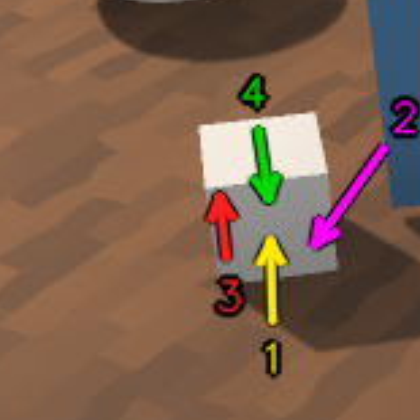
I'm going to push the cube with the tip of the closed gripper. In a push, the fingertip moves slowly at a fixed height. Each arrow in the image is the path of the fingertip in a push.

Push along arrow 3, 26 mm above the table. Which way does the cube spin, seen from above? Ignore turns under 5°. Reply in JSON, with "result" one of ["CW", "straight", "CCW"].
{"result": "CW"}

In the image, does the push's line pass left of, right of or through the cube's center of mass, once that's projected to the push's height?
Left of it

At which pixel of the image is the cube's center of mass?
(268, 197)

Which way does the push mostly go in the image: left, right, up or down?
up

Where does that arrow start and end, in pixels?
From (226, 257) to (219, 196)
